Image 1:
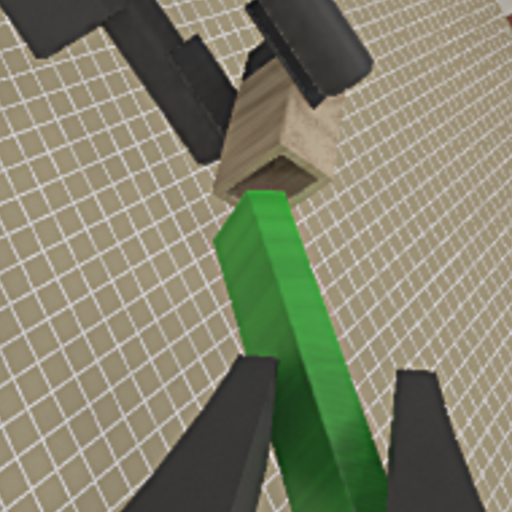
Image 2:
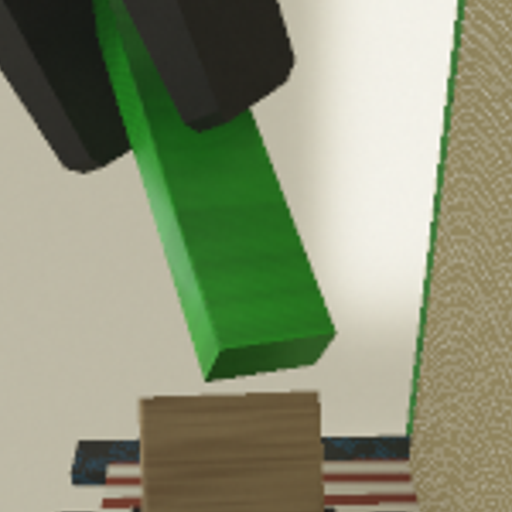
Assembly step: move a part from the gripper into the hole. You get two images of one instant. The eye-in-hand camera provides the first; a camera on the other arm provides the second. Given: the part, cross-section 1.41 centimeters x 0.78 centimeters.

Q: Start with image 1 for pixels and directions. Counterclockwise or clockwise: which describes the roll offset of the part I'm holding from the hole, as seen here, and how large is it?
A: Counterclockwise, 14°.
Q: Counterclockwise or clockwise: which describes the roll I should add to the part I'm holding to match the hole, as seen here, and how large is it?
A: Clockwise, 14°.
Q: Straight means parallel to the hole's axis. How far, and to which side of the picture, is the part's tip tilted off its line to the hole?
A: 25° to the left
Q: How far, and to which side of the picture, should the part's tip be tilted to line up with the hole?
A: 25° to the right
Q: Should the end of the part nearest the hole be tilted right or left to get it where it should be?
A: right
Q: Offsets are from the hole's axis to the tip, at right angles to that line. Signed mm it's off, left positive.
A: 3 mm
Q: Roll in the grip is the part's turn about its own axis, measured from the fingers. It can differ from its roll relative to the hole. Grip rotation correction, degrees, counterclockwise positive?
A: +28°
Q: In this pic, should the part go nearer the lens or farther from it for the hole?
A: Nearer
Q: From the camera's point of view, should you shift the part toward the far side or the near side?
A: The near side
